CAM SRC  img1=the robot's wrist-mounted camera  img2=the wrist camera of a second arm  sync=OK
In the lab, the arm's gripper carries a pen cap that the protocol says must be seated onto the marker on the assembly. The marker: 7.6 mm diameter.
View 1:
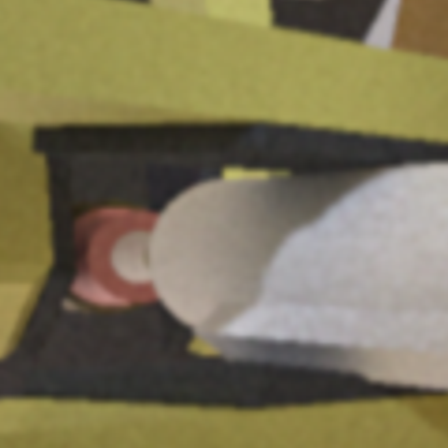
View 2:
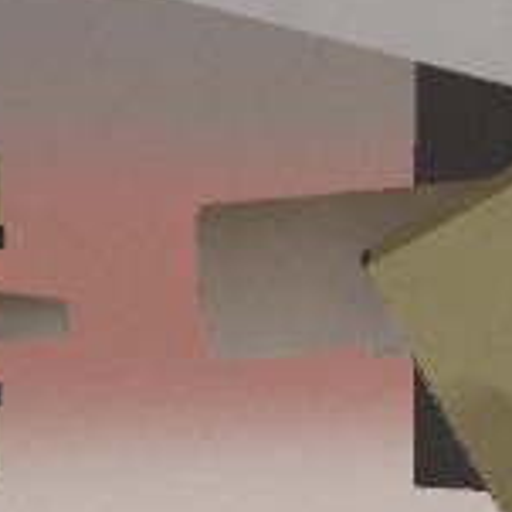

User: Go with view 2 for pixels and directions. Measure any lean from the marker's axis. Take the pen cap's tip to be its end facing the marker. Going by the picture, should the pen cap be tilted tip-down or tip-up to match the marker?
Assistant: tip-up
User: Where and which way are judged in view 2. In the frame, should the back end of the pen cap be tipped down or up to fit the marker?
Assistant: down
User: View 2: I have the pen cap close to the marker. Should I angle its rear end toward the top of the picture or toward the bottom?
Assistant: Bottom
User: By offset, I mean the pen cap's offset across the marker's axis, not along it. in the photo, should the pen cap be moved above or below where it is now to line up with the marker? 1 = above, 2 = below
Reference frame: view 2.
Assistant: 2
